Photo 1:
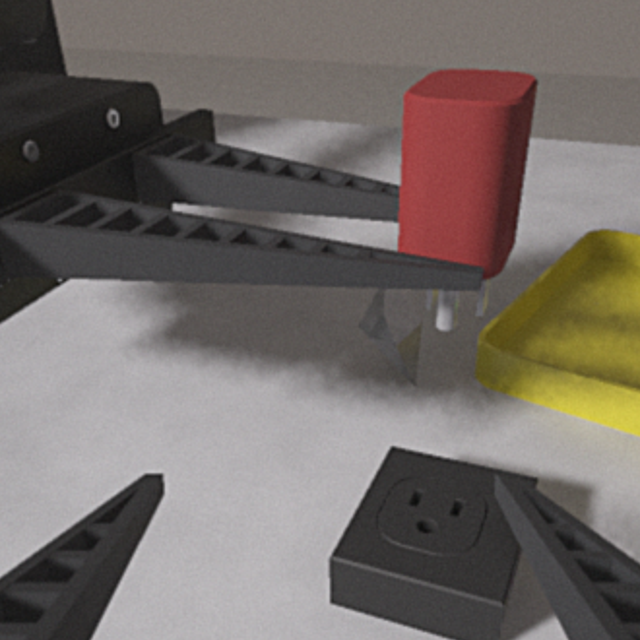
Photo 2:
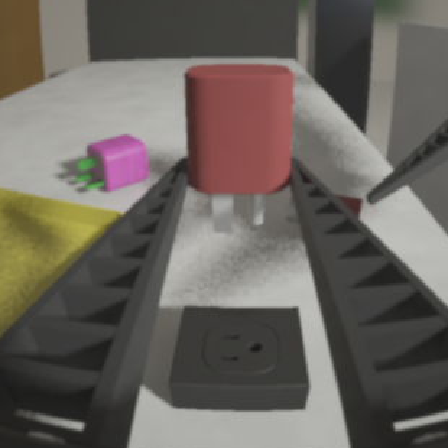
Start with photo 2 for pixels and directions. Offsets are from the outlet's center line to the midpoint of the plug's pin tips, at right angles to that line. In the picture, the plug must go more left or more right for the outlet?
More right
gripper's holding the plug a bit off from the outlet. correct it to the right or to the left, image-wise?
to the right
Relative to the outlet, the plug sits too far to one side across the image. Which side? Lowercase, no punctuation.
left
